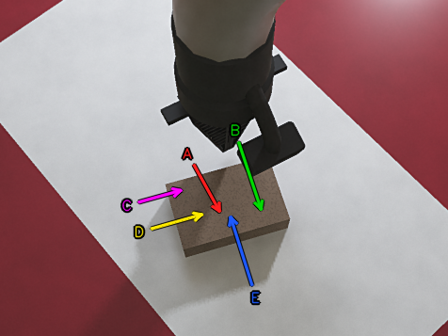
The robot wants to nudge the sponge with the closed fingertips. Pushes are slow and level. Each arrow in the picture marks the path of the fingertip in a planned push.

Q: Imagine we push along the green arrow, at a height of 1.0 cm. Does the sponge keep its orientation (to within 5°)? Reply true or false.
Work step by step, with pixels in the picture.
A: The push goes from (238, 142) to (260, 209).
In the picture, it goes mostly down.
The center of mass is at (227, 206).
The push's line passes right of the center of mass.
Pushing down, right of the center of mass, turns it clockwise.
Answer: false
